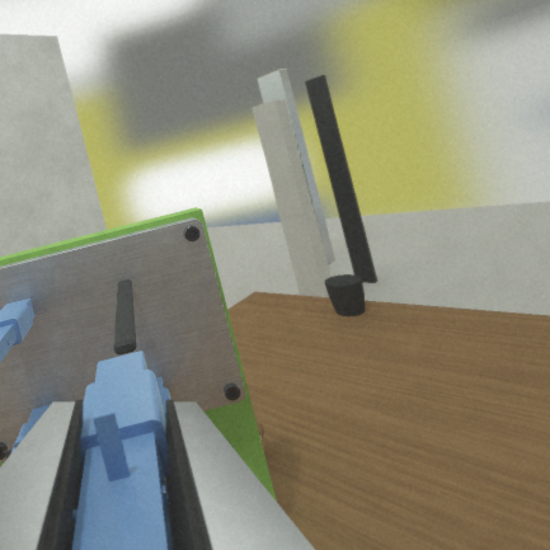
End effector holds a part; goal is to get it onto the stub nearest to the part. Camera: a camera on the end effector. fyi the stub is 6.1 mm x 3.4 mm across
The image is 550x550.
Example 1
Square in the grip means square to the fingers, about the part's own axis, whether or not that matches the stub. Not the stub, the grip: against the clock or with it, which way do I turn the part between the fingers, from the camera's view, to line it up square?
with
